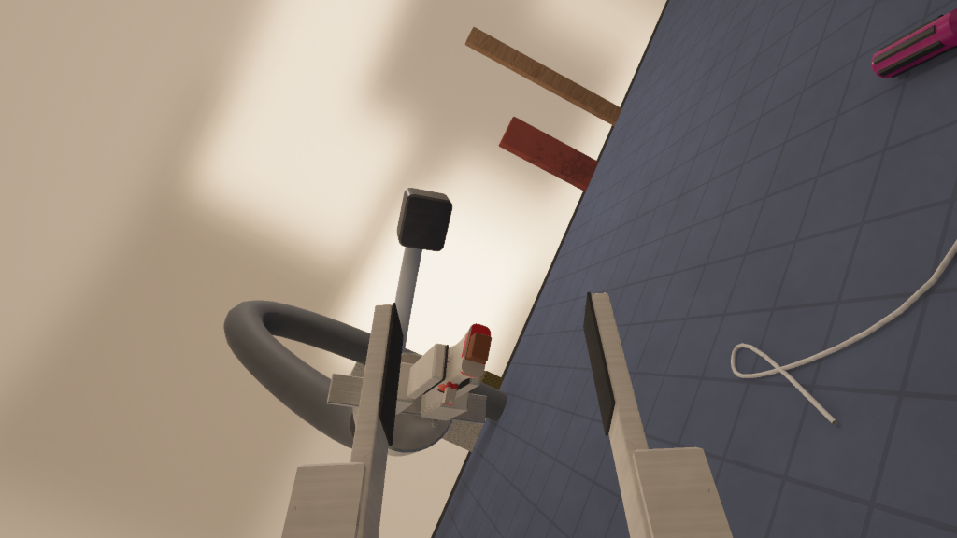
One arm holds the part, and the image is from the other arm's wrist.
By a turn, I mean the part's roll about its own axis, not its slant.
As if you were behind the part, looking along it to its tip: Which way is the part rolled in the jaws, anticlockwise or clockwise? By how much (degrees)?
Anticlockwise, 7°
